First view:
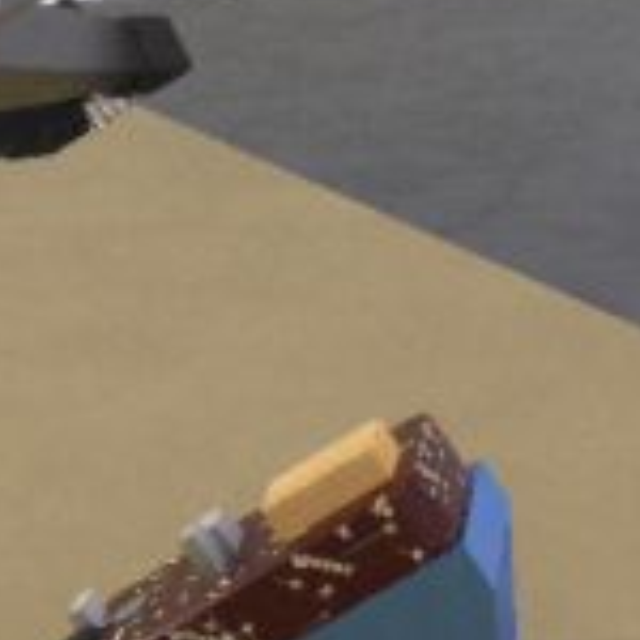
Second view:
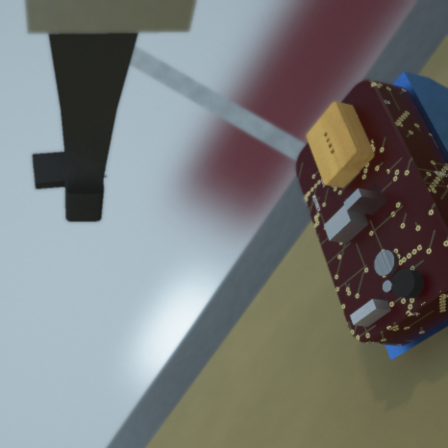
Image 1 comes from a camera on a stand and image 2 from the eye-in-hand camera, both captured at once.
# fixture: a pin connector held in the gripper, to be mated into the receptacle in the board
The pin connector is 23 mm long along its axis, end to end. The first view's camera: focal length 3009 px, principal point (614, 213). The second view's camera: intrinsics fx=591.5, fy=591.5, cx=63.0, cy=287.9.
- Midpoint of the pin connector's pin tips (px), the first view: (116, 119)
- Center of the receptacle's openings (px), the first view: (319, 463)
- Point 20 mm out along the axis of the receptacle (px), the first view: (255, 369)
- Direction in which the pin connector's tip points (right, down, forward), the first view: [0.57, 0.82, -0.07]
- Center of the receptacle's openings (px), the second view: (328, 142)
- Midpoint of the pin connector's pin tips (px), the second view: (105, 166)
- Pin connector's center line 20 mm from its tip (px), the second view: (42, 170)
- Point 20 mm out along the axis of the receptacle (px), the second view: (273, 131)
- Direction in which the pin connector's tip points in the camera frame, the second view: [0.99, -0.09, 0.06]
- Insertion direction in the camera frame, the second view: [0.96, 0.11, 0.25]
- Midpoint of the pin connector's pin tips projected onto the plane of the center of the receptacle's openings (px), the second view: (286, 197)
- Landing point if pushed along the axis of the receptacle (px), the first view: (326, 424)

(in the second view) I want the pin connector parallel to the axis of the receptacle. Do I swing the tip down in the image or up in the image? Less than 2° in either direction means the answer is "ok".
Down

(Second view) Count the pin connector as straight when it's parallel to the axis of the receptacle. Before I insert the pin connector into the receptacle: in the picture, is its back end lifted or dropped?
Dropped

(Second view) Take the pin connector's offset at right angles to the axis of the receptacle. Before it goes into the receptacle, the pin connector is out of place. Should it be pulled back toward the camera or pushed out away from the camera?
Pulled back

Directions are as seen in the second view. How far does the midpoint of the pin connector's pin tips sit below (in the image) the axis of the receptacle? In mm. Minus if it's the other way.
20

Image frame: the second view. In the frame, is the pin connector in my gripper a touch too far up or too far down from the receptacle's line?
down

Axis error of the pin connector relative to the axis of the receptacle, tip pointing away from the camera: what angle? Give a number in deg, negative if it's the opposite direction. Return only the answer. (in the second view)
-7

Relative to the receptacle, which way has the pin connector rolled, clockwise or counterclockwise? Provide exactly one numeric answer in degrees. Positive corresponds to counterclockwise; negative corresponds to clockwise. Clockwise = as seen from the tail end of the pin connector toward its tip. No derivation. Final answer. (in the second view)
-9
